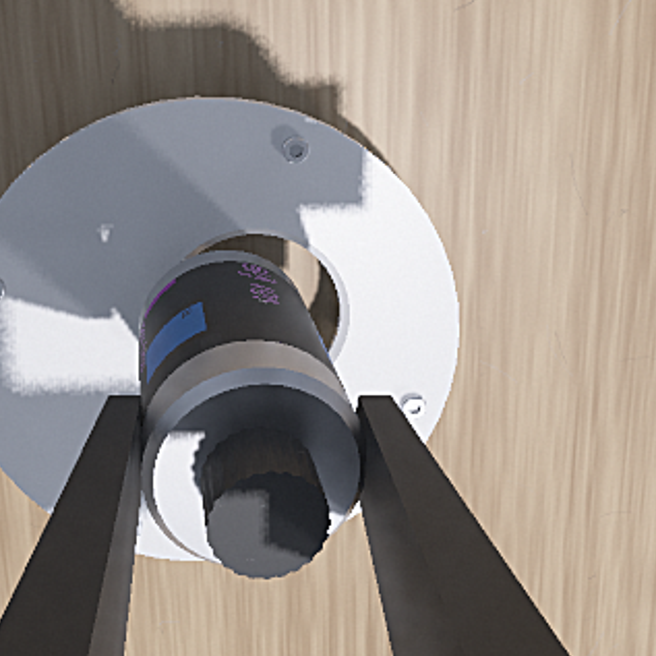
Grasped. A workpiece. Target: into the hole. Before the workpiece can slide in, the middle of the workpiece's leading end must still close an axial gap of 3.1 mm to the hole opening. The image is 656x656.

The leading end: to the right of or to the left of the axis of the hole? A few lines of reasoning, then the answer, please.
Leading end at (222, 325), hole at (254, 318)
Gap along the axis ≈ 3.1 mm
Pushed straight in, it lands at (221, 319)
Its miss has a component of 32.4 px left
Scale that way ≈ 4.17 px/mm
Offset = 32.4 / 4.17 = 7.8 mm
Answer: left

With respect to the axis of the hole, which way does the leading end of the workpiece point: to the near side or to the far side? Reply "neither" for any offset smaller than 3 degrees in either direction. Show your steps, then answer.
If it were straight, the workpiece would be seen about 26° from end-on
It's seen about 27° from end-on
Its rear end leans 27 - 26 = 1° to the far side, so its leading end points to the near side
Answer: neither

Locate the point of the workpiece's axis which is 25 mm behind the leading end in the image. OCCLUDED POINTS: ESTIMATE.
(235, 380)

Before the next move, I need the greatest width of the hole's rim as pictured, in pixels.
175

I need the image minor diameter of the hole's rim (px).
159

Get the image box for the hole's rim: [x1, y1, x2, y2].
[167, 236, 341, 397]

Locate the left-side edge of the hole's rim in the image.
(167, 330)

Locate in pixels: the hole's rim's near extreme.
(244, 237)

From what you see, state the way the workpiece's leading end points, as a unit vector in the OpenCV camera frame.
[-0.09, -0.25, 0.96]

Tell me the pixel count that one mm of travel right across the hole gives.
4.2

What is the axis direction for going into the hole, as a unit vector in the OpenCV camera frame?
[-0.03, -0.25, 0.97]

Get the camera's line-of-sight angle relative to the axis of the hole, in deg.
26

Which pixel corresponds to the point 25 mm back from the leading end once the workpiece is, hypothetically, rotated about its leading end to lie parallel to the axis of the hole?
(227, 380)

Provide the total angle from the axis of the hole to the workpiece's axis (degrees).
4
